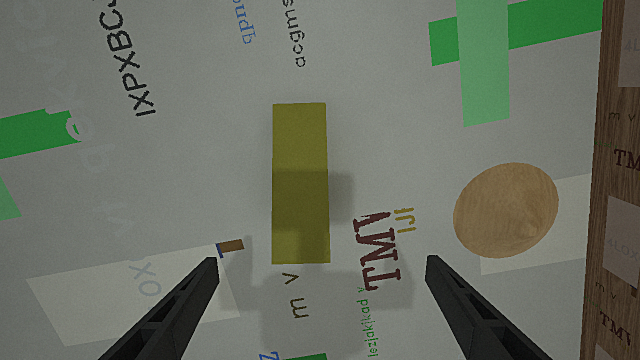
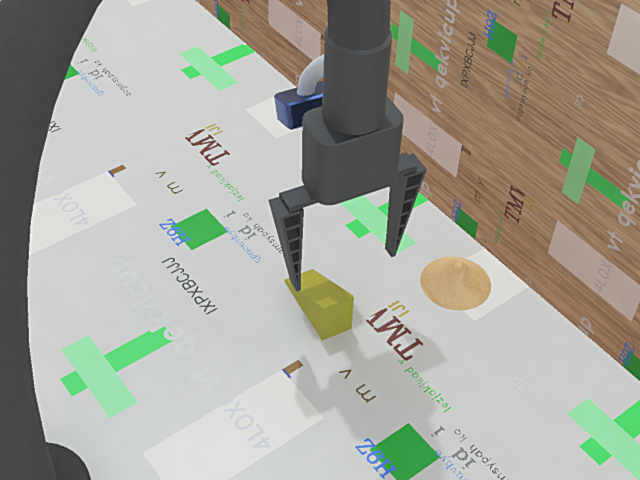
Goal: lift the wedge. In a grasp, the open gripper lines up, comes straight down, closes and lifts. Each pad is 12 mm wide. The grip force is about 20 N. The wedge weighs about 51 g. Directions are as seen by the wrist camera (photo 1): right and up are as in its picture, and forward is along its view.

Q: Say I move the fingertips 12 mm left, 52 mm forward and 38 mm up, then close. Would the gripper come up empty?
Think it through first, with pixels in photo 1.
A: Open fingertips: (228, 177) and (374, 176)
Their height above the table: 9 mm
Way in: clear.
The fingers overlap it by 21 mm from their tips.
Width at the pads: 29 mm
Once gripped, the pads press on it head-on.
Weight: about 51 g
Center of mass: (302, 193), 8 mm horizontally from the middle of where it's gripped
The pads can hold that.
Answer: No

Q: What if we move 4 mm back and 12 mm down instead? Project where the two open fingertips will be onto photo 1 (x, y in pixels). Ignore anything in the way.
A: (214, 302) and (429, 300)
